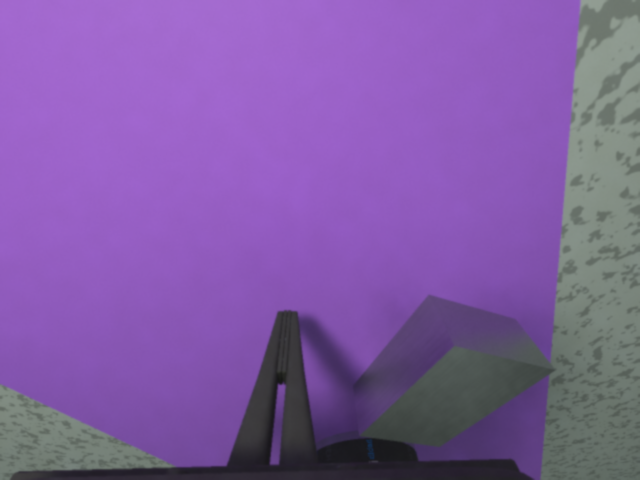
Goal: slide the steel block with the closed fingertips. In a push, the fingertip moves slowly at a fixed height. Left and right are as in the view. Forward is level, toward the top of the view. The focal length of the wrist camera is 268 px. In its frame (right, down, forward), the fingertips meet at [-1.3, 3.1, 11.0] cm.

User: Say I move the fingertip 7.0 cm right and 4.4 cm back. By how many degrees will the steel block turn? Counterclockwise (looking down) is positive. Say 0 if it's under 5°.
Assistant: 0
